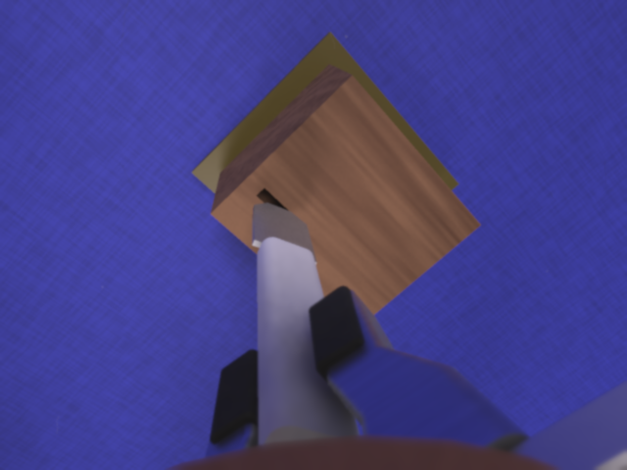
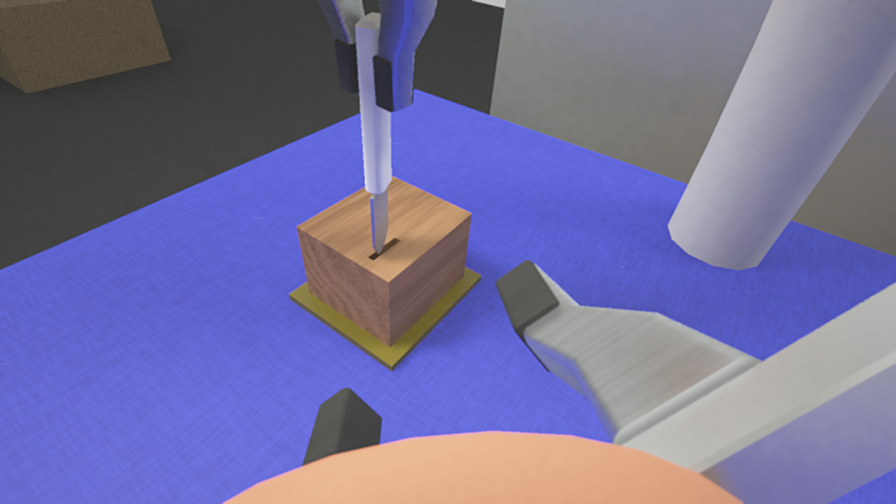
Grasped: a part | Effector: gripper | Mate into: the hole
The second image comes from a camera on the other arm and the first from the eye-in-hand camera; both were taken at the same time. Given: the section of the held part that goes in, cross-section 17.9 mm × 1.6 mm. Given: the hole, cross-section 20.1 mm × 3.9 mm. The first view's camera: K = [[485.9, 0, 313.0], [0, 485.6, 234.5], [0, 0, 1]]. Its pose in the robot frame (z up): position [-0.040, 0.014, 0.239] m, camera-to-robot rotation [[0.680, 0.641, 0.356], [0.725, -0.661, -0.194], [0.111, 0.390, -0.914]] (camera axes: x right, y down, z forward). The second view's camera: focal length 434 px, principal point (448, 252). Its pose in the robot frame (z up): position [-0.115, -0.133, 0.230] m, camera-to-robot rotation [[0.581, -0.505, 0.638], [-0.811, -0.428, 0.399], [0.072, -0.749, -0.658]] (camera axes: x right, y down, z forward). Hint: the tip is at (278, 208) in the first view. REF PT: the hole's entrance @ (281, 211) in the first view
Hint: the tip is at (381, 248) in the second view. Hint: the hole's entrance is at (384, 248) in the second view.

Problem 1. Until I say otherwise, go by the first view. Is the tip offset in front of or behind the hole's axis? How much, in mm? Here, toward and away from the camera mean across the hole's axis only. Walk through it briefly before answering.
The first view: tip at (278, 208), hole at (281, 211)
The second view: tip at (381, 248), hole at (384, 248)
Let g be the gap along the axis, d the offset away from the first view's camera, and s the offset to the right in the first view
s ≈ -0.8 mm
In the first view it looks -1.3 mm out along the axis: 0.35 g + 0.94 d + 0.01 s = -1.3
In the second view it looks 0.1 mm out along the axis: 0.75 g + 0.11 d + 0.65 s = 0.1
Solving: g = 1.1 mm, d = -1.8 mm
=> in front, 1.8 mm
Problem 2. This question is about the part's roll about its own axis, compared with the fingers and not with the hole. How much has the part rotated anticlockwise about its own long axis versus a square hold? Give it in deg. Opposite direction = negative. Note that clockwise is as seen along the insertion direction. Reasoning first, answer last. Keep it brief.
Across its tip, its midline runs from (267, 203) to (290, 212)
Square in the fingers, that would run from (270, 199) to (286, 217)
So it's rolled about 29° anticlockwise
=> 29
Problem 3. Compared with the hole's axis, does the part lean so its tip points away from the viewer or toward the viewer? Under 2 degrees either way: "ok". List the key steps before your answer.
If it were straight, the part would be seen about 20° from end-on
It's seen about 20° from end-on
Its rear end leans 20 - 20 = 0°
=> ok
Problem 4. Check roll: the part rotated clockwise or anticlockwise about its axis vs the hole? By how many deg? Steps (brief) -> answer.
Across its tip, its midline runs from (267, 203) to (290, 212)
Matched to the hole, that would run from (269, 199) to (287, 216)
So it's rolled about 22° anticlockwise
=> anticlockwise, 22 degrees
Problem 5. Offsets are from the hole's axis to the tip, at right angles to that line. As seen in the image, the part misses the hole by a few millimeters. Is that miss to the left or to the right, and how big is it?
To the left, 0.8 mm
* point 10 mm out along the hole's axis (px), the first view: (283, 222)
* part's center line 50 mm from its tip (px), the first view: (288, 280)
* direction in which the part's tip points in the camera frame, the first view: [-0.11, -0.39, 0.91]
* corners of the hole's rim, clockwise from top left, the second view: (367, 257), (394, 237), (400, 240), (373, 260)
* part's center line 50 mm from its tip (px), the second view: (377, 158)
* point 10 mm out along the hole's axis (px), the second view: (384, 233)
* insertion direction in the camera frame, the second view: [-0.07, 0.75, 0.66]
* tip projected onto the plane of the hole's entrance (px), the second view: (381, 250)
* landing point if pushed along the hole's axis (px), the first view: (278, 207)
